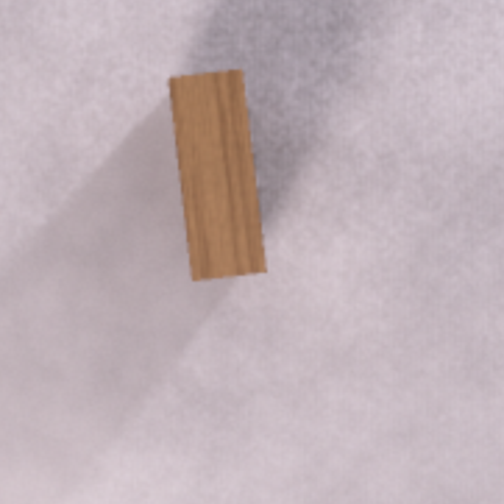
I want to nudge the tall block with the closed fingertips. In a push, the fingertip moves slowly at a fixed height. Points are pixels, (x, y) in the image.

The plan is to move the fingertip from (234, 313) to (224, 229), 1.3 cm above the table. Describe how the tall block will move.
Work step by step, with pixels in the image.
In the image, it goes mostly up.
The center of mass is at (216, 171).
The push's line passes through the center of mass.
Pushing up, through the center of mass, slides it with almost no turn.
Answer: It slides along with almost no turn.
